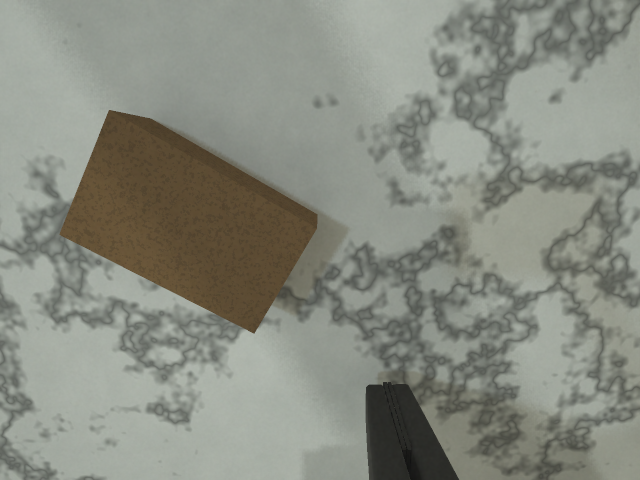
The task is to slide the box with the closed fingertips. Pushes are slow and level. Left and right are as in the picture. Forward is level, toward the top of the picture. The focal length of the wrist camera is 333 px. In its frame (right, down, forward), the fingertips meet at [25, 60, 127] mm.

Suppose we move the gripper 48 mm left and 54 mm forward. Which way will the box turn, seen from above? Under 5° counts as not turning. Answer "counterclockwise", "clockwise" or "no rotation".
no rotation

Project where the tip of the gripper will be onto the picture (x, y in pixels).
[254, 263]

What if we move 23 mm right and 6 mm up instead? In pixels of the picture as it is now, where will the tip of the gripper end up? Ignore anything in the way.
[453, 408]

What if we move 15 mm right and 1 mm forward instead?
[426, 396]
